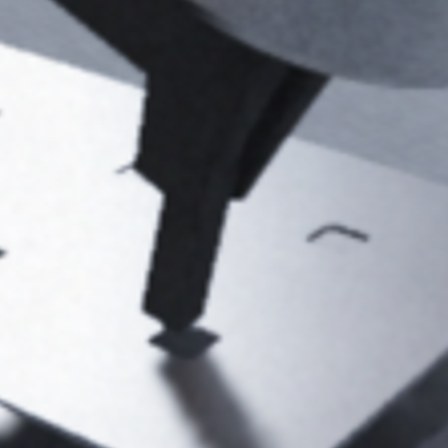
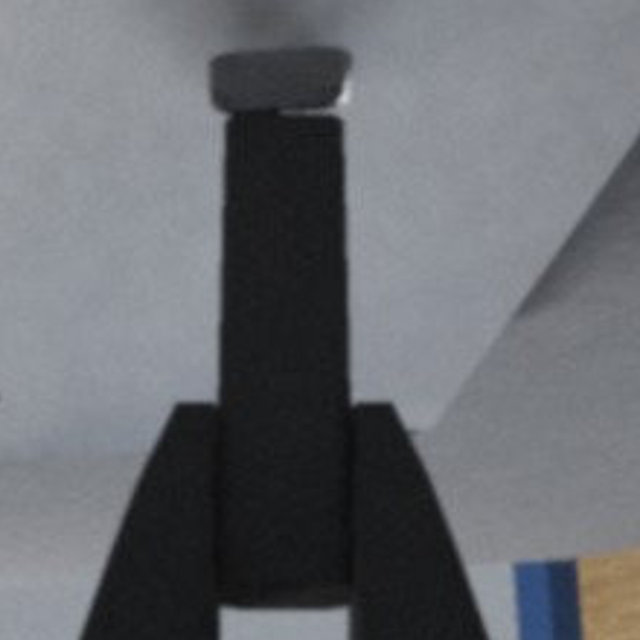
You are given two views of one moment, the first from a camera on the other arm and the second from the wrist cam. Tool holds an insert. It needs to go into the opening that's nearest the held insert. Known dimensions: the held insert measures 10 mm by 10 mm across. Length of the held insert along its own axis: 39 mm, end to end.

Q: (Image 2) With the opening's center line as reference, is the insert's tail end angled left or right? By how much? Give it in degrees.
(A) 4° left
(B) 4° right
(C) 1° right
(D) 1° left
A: A
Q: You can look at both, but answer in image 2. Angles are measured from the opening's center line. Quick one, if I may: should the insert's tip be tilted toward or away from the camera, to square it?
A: Toward
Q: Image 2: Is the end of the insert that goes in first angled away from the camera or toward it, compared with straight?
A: away
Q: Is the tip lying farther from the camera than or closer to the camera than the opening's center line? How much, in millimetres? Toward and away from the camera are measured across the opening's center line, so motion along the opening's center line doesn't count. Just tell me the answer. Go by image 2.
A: 3.0 mm farther
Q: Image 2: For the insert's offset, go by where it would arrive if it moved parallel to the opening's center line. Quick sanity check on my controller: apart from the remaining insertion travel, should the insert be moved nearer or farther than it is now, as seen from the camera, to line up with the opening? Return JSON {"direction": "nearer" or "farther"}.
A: {"direction": "nearer"}
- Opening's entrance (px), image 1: (184, 339)
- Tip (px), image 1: (171, 314)
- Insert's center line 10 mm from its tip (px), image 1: (180, 270)
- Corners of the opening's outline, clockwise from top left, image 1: (142, 341), (179, 318), (225, 336), (189, 361)
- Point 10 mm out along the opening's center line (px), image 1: (184, 294)
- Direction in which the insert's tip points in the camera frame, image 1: [-0.25, 0.82, 0.52]
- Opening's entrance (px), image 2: (279, 82)
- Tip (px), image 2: (284, 144)
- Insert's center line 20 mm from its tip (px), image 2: (284, 356)
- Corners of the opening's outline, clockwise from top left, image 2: (208, 55), (350, 47), (343, 107), (215, 115)
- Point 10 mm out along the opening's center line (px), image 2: (287, 189)
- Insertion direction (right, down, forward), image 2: [-0.07, -0.99, 0.13]
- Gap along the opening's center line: 4.6 mm
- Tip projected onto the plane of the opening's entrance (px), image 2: (280, 97)
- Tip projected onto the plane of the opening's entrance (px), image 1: (171, 334)
